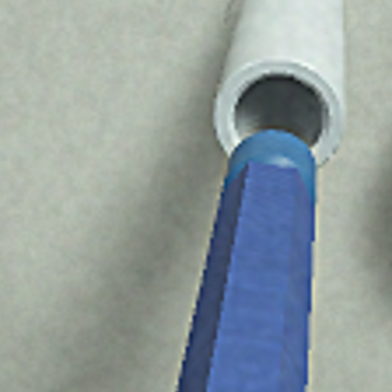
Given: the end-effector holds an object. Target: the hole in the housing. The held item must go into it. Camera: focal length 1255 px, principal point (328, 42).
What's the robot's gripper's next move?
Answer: It's lined up and straight, so guide it straight in.
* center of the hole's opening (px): (278, 120)
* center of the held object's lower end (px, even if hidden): (272, 169)
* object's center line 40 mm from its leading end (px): (247, 354)
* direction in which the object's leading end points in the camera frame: [0.01, -0.29, 0.96]
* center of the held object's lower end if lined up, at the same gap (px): (272, 168)
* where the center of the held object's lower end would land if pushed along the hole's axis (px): (278, 121)
